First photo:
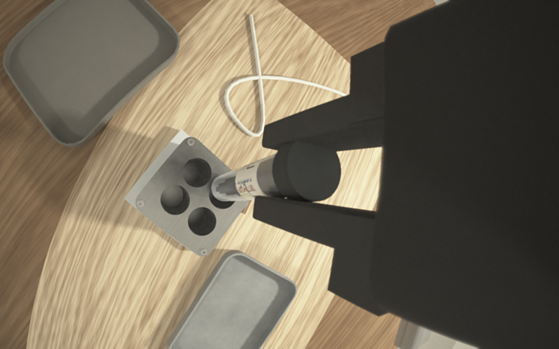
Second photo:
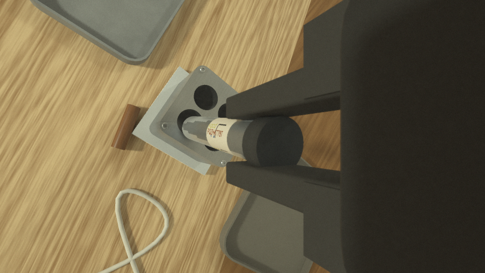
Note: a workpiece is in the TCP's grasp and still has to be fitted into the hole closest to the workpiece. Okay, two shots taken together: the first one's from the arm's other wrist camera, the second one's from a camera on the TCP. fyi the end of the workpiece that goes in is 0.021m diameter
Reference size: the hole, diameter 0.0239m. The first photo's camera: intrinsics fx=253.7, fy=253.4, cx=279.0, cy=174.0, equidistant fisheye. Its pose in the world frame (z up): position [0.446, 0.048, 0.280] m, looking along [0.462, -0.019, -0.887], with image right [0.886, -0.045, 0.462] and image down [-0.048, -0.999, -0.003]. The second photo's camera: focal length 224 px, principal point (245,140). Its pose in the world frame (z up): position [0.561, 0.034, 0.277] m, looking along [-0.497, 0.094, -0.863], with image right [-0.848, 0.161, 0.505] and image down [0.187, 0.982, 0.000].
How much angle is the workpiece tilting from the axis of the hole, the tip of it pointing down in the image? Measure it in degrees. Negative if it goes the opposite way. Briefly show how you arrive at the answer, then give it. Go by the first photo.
Tip at (223,188)
50 mm back along its center line: (245,183)
If it were straight, that would be at (244,192)
The difference has a component of 8.7 px up in the image
At about 1.6 px/mm, that's 8.7 / 1.6 = 5.4 mm
Its tail end leans asin(5.4 / 50) = 6° that way, so its tip points down in the image
=> +6
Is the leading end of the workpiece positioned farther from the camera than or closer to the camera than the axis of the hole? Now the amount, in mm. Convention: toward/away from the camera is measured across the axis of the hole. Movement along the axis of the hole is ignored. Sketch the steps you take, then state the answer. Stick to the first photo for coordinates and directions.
The first photo: tip at (223,188), hole at (223,194)
The second photo: tip at (193,128), hole at (190,122)
Let g be the gap along the axis, d the offset away from the first photo's camera, and s the offset downward in the first photo
s ≈ -5.3 mm
In the first photo it looks -0.9 mm out along the axis: 0.27 g + 0.96 d + 0.05 s = -0.9
In the second photo it looks 1.4 mm out along the axis: 0.3 g - 0.89 d + 0.35 s = 1.4
Solving: g = 4.8 mm, d = -2.0 mm
=> 2.0 mm closer
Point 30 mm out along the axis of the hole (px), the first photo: (233,197)
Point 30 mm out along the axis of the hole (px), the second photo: (201,119)
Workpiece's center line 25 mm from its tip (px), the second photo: (203,130)
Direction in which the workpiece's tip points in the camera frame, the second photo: [-0.50, -0.11, 0.86]
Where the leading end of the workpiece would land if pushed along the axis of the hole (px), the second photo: (192,128)
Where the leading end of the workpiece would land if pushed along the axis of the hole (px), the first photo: (222,187)
